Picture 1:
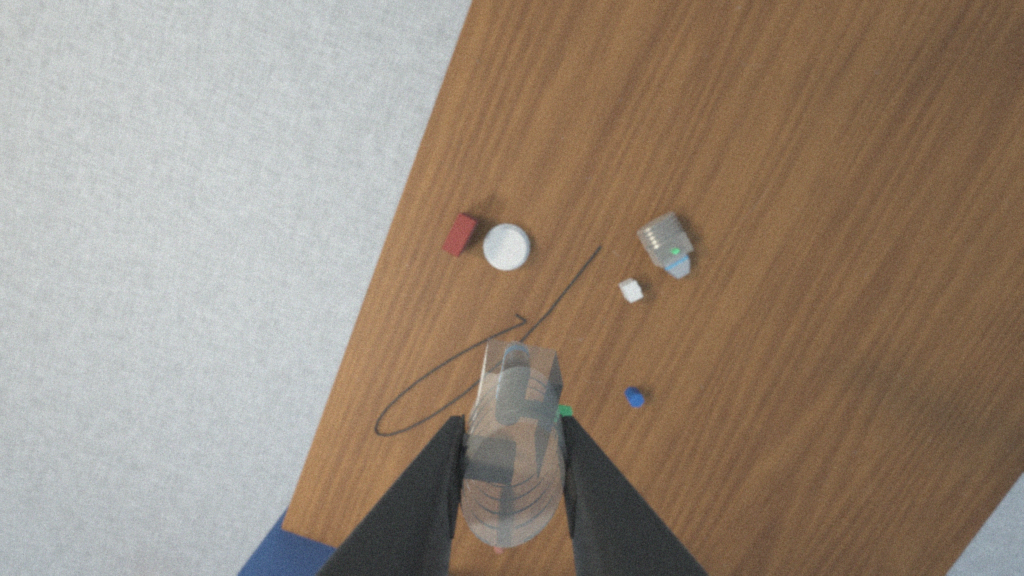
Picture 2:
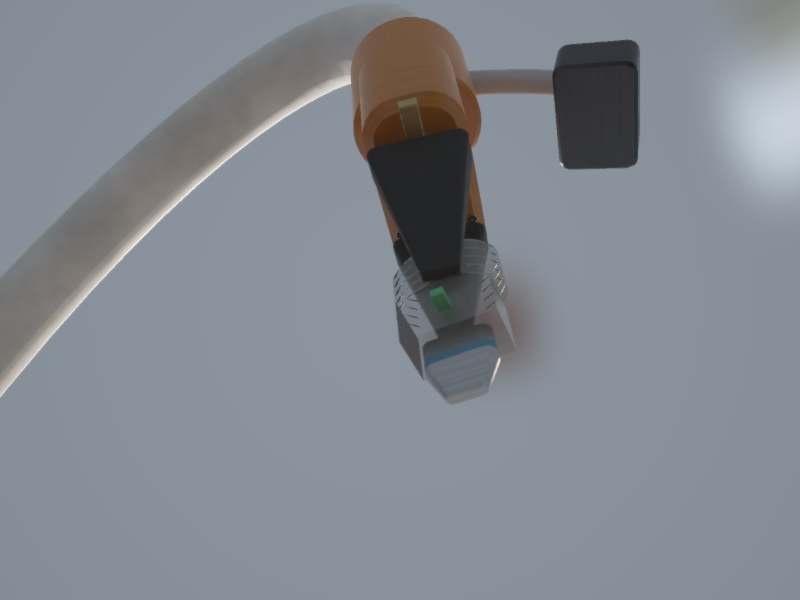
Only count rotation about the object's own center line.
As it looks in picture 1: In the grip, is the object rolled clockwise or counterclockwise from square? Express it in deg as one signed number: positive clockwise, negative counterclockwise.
11
